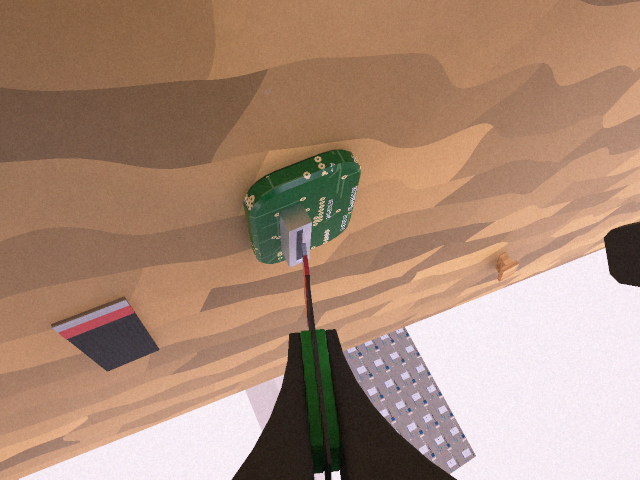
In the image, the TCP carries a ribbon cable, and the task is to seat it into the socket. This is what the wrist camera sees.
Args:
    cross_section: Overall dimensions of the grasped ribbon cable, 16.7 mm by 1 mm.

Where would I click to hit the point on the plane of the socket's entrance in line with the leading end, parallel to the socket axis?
(298, 256)
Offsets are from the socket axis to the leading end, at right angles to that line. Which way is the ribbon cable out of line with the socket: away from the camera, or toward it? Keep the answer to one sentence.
It is out of line away from the camera.
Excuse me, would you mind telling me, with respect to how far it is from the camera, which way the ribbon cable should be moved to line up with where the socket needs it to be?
Nearer the camera
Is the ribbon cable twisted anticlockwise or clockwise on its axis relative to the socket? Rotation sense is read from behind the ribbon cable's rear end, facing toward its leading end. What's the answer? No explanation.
Clockwise
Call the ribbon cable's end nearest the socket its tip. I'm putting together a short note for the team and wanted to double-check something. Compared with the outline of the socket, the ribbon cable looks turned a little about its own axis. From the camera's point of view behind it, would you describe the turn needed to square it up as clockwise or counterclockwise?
Counterclockwise
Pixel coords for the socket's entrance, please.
(299, 246)
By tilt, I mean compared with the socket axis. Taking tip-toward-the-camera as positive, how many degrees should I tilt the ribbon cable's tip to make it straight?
29 degrees
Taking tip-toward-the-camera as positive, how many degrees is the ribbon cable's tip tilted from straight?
-29 degrees
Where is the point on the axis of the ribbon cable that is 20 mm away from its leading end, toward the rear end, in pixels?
(312, 338)
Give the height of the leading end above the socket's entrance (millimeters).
4
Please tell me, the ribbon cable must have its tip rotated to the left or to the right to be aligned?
To the left.
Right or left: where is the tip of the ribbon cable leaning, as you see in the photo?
right
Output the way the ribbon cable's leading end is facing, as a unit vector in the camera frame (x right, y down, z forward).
[-0.10, -0.65, 0.75]
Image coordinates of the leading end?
(304, 269)
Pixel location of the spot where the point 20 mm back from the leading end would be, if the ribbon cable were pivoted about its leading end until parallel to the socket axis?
(343, 347)
